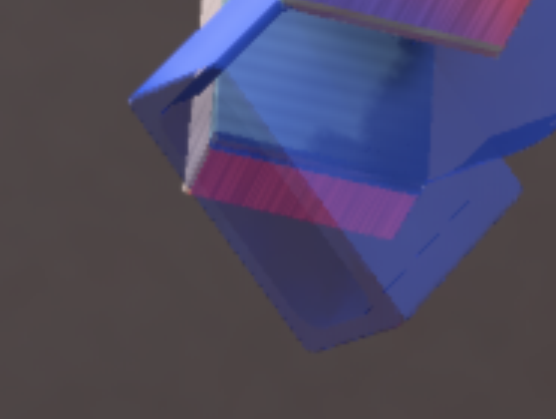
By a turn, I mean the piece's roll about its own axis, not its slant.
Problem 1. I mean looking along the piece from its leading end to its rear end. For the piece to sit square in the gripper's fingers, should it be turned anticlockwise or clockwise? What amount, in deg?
26° anticlockwise

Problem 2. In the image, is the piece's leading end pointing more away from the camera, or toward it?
Toward

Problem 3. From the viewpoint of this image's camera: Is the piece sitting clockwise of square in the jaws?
Yes
